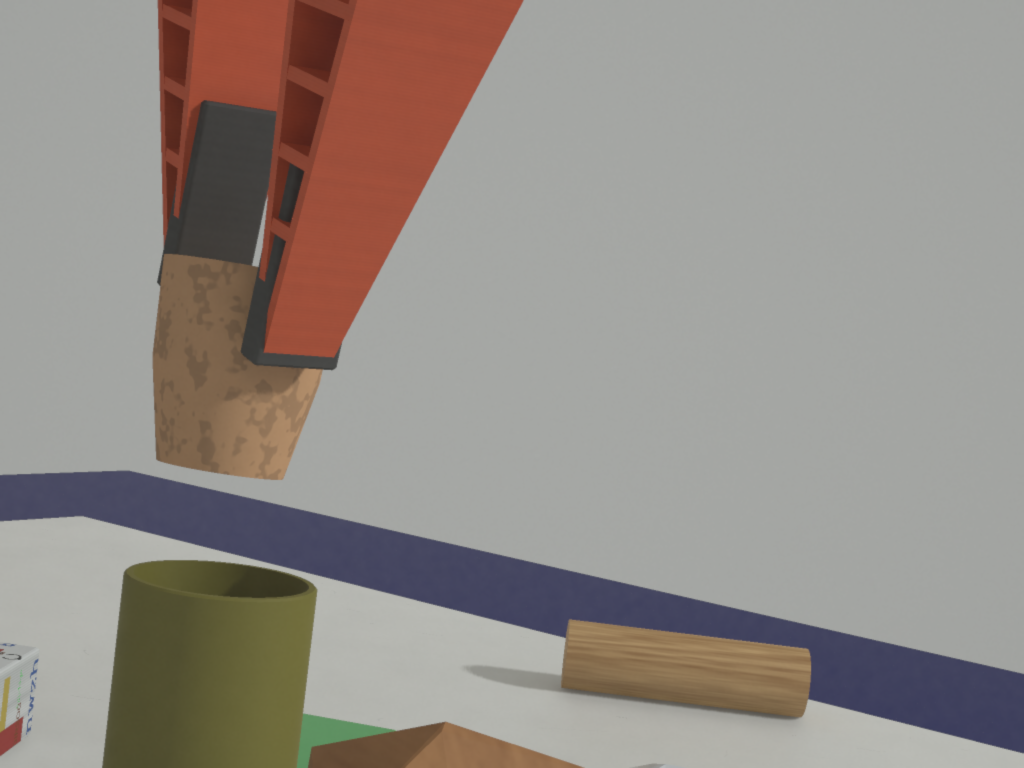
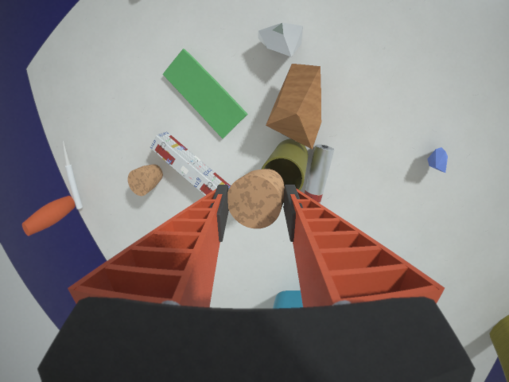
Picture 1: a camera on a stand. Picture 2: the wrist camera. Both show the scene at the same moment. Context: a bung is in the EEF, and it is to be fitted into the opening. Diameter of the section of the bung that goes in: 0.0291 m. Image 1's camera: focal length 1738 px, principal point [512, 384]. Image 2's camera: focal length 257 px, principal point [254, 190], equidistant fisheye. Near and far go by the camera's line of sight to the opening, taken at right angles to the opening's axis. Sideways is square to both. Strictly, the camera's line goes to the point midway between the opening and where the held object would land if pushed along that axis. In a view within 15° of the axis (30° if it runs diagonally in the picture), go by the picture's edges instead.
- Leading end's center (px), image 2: [267, 185]
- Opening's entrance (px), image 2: [281, 178]
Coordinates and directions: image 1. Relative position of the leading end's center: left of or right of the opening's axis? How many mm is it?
2.4 mm left
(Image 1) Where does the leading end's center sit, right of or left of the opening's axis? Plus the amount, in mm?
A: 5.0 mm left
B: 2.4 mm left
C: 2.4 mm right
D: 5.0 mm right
B
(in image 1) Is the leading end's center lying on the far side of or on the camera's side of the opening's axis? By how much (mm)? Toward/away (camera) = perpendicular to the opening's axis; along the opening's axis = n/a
6.6 mm to the far side
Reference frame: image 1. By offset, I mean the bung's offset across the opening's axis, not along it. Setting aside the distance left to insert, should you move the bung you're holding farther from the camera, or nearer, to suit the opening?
Nearer
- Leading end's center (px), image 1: [220, 469]
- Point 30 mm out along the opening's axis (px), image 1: [241, 404]
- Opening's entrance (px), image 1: [221, 578]
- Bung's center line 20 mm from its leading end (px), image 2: [260, 194]
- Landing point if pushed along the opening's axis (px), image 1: [208, 570]
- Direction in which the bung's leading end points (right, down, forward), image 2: [0.27, -0.30, 0.92]
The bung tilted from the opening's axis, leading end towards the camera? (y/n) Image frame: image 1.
Yes
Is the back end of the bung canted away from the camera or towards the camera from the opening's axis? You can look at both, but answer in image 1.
Away
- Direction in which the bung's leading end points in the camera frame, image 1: [-0.16, 0.99, -0.01]
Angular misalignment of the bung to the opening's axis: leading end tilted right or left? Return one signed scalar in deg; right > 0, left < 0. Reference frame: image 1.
-3.0
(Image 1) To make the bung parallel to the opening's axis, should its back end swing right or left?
Left
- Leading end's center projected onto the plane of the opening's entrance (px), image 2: [272, 176]
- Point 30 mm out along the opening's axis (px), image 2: [274, 194]
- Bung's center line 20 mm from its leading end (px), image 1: [239, 355]
